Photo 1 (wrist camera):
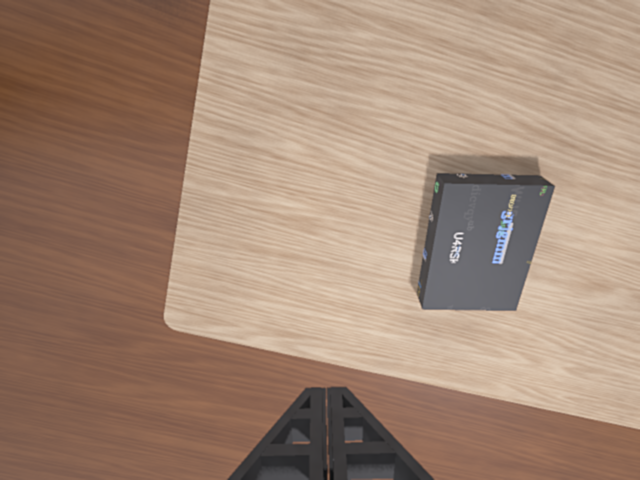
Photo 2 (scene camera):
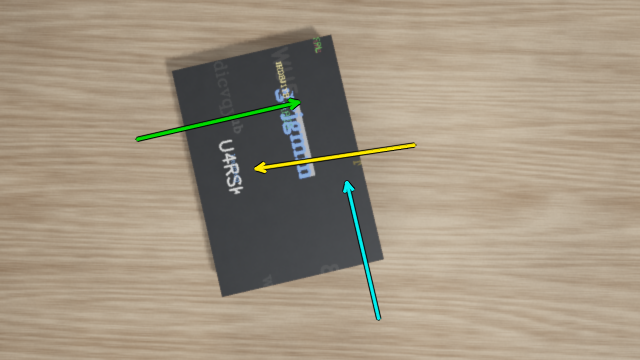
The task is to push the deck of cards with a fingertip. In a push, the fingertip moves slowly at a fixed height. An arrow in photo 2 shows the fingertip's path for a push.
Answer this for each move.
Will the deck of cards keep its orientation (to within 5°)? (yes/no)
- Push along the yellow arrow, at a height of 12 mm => yes
